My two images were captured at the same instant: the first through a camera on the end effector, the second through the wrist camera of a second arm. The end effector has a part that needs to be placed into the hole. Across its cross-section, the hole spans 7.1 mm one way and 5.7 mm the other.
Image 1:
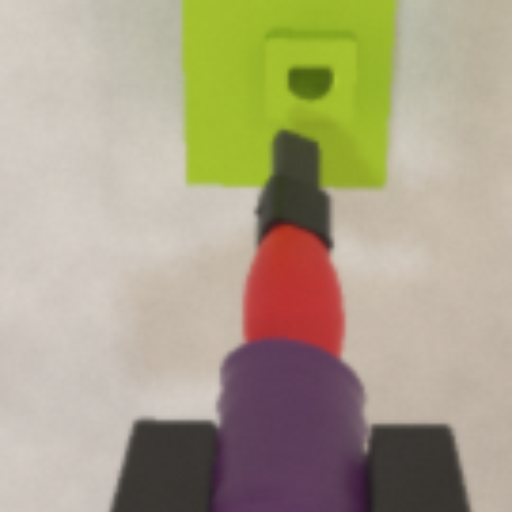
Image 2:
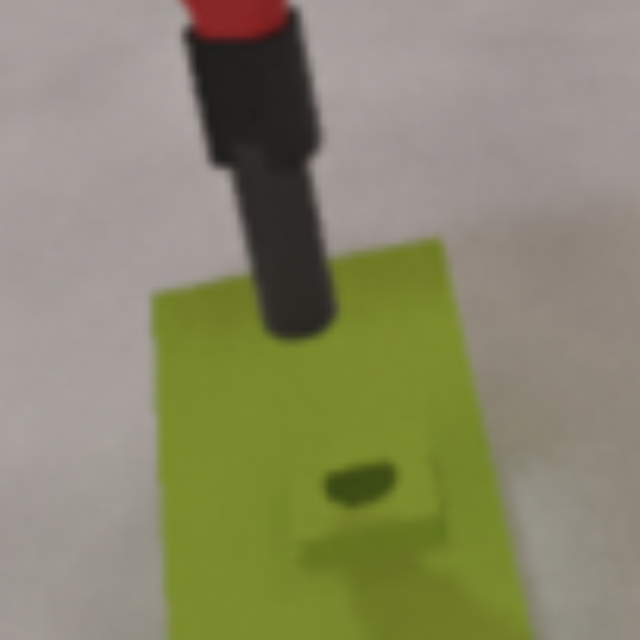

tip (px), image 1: (295, 145)
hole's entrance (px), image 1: (310, 80)
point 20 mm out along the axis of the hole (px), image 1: (310, 142)
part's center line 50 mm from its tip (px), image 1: (293, 338)
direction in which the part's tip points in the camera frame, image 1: [0.01, -0.64, 0.77]
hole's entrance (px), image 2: (360, 479)
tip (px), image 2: (301, 320)
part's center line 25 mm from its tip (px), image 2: (249, 66)
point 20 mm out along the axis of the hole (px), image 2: (323, 309)
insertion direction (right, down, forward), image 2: [0.05, 0.69, 0.72]
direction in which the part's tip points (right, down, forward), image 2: [0.05, 0.73, 0.69]
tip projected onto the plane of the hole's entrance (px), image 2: (338, 488)
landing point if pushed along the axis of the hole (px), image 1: (296, 84)
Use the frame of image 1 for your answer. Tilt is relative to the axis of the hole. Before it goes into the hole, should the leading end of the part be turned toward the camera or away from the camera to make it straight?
toward
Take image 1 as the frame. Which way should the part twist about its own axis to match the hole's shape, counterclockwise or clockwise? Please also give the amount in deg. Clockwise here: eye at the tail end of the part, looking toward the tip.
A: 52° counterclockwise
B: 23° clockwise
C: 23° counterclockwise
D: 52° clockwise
C
